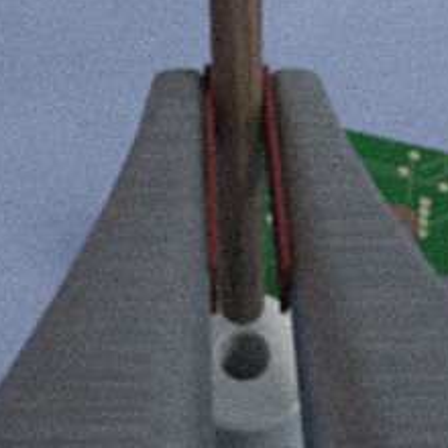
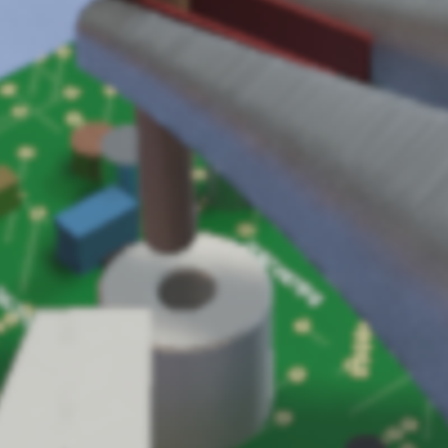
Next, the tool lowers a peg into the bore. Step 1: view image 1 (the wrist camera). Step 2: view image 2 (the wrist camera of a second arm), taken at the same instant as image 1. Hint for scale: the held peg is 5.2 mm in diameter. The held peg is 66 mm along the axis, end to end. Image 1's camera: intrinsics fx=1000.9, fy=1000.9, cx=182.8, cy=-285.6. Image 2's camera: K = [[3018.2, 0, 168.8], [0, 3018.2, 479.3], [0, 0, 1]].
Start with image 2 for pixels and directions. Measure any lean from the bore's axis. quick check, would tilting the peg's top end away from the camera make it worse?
no

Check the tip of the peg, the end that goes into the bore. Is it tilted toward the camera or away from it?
Away from it

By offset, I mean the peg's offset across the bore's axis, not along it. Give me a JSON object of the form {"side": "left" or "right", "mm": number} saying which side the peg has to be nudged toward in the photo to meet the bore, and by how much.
{"side": "right", "mm": 1.2}

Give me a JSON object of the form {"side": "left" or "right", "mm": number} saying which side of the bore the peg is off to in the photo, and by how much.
{"side": "left", "mm": 1.2}

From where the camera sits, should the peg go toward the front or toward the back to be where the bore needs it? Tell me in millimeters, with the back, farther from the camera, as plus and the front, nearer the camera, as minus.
-0.7 mm

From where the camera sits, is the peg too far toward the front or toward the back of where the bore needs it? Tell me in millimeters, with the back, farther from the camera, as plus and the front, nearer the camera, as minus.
+0.7 mm

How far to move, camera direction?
0.7 mm toward the camera.
